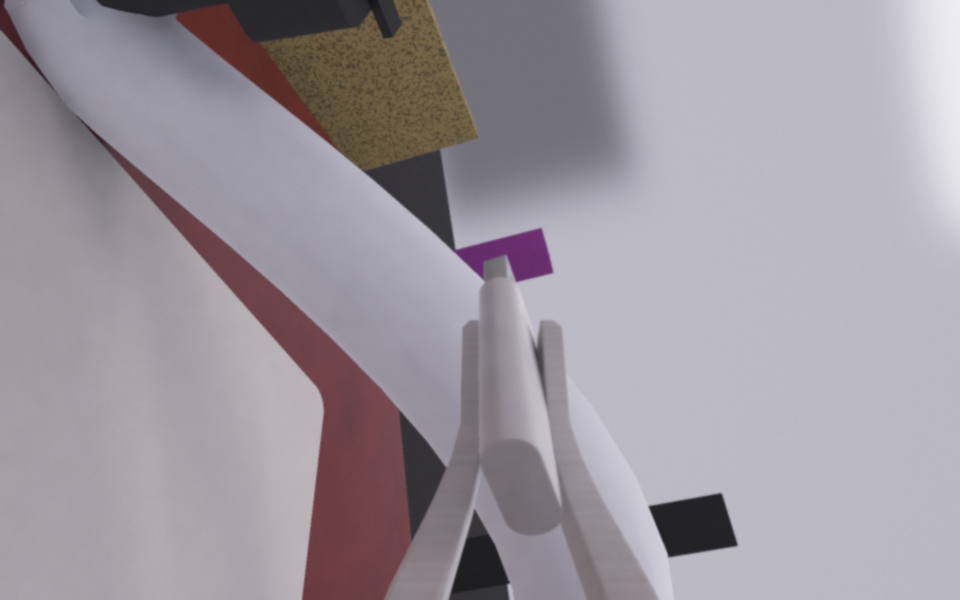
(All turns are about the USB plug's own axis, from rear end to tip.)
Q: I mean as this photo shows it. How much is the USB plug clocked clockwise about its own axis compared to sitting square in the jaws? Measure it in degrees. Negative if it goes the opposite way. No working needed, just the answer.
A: -19
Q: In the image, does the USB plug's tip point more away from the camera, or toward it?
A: Away
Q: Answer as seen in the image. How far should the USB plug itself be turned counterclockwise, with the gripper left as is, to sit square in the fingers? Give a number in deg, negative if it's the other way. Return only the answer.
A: -19
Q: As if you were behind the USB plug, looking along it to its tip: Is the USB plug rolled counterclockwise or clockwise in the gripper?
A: Counterclockwise
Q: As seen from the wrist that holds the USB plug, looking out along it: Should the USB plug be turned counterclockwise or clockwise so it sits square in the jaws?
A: Clockwise
